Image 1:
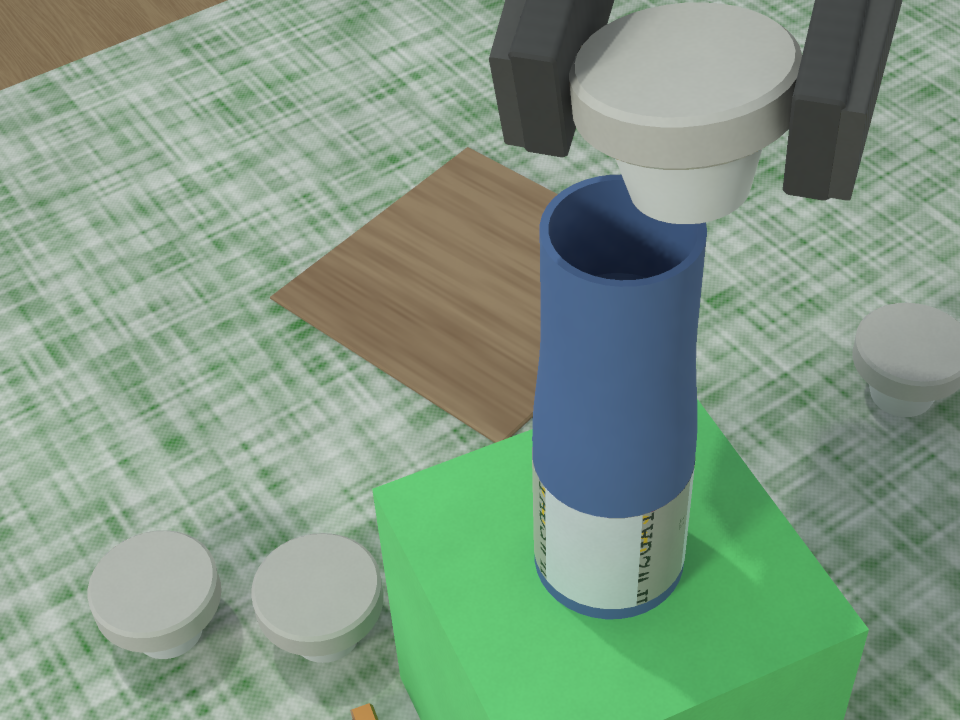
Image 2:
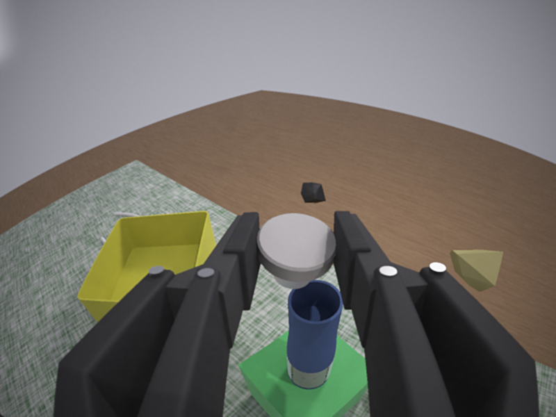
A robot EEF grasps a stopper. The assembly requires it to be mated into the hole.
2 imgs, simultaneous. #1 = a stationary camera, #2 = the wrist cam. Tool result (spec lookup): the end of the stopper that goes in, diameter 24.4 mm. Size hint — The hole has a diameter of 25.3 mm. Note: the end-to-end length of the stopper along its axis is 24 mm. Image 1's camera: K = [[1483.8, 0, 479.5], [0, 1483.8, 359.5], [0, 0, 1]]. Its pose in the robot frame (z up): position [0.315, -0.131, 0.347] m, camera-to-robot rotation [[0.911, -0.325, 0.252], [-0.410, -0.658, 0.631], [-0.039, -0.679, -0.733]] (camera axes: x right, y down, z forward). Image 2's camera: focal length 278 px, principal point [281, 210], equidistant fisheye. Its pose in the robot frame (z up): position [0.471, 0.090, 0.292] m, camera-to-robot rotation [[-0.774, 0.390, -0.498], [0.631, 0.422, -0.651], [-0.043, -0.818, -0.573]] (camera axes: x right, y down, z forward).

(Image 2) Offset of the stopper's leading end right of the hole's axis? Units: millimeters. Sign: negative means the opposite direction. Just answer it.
-12

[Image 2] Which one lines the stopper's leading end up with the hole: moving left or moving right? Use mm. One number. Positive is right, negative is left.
+12

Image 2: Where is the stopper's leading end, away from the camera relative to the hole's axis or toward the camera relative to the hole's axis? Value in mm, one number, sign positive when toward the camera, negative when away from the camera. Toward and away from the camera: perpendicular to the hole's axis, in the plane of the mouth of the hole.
-5

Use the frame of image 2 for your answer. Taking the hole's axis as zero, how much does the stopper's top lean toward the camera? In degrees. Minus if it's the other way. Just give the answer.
+3

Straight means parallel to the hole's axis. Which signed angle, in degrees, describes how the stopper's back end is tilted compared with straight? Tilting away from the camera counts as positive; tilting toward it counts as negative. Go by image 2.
-3°

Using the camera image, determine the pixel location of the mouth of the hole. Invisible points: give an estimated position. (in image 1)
[622, 228]

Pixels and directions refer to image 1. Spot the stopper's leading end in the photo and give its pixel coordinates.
[689, 188]

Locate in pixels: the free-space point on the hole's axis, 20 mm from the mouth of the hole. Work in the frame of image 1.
[626, 134]

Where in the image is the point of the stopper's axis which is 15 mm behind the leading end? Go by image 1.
[686, 106]

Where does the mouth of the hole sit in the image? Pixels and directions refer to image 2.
[315, 300]

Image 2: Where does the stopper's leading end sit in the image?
[292, 272]

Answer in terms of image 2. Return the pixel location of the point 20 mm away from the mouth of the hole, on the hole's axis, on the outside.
[317, 274]

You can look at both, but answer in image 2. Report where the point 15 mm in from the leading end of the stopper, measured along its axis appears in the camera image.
[295, 251]

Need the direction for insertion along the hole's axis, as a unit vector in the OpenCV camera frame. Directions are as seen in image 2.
[0.04, 0.82, 0.57]

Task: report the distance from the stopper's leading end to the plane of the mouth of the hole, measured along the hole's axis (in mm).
16

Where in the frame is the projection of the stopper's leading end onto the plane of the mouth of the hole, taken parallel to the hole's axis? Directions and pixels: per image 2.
[292, 292]

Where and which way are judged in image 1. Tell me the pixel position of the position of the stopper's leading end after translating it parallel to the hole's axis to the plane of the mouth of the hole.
[683, 260]

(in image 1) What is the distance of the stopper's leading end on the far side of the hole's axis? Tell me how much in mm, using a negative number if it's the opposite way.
-7

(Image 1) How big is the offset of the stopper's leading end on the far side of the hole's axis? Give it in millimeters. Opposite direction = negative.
-7

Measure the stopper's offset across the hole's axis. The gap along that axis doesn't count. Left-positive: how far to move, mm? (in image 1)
10 mm

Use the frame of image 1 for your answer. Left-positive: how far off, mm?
-10 mm
